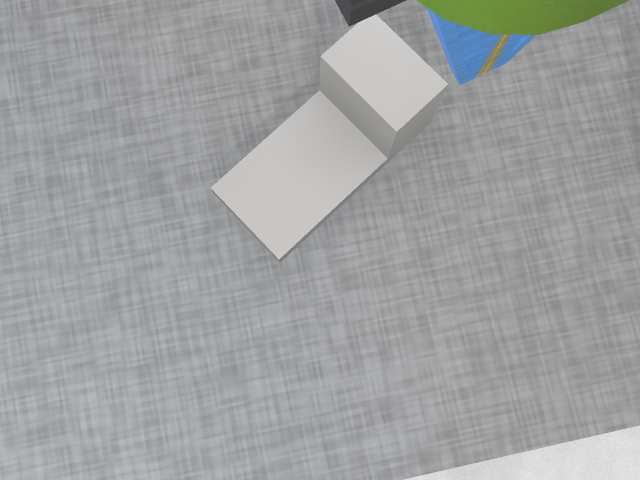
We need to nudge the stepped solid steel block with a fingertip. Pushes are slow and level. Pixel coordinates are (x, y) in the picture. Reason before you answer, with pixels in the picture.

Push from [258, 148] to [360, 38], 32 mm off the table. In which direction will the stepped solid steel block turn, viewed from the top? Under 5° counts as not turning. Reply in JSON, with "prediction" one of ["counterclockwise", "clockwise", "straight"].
Center of mass: [352, 119]
Looking along the push, its line passes 20 mm left of the center of mass.
Pushing on the left turns it clockwise.
Answer: {"prediction": "clockwise"}
